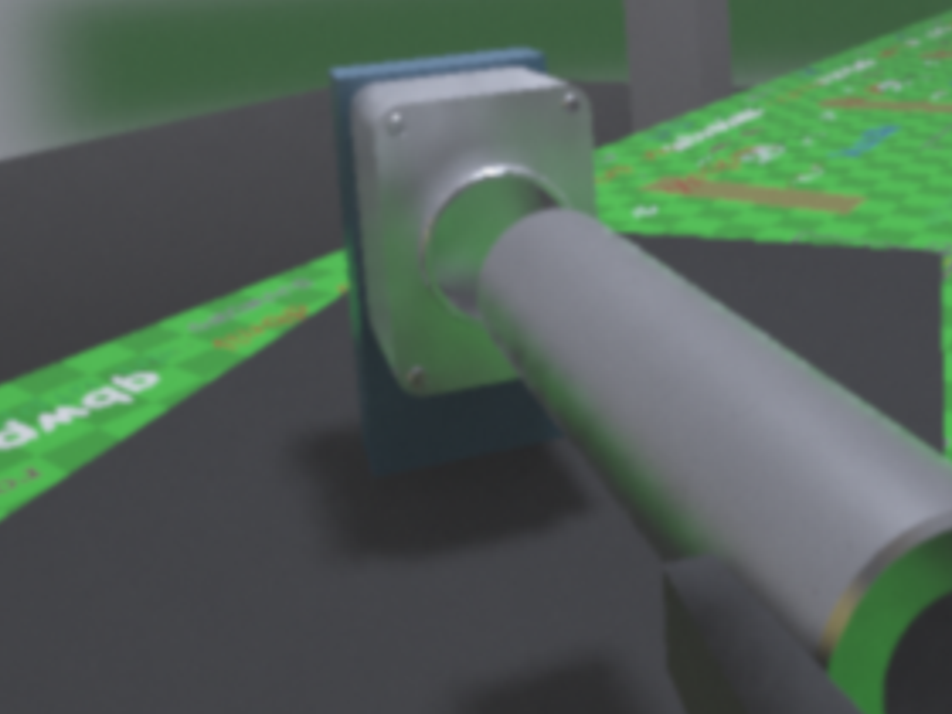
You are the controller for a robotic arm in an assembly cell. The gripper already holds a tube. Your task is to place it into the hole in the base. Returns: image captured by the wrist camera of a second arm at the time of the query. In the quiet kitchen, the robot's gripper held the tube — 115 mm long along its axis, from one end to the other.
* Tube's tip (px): (553,287)
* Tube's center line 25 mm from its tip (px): (601,332)
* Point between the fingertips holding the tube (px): (834,563)
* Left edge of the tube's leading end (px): (477,294)
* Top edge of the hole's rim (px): (503,177)
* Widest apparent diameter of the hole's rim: 148 px
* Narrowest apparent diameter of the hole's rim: 135 px
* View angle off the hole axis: 24°
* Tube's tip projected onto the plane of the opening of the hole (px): (495,233)
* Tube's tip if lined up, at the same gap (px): (562,307)
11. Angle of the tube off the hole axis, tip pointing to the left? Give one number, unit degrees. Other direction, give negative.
+1
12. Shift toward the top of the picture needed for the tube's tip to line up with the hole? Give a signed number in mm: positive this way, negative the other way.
-4.5
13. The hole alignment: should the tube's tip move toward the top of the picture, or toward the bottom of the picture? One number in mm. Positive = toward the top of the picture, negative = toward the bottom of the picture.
-4.5
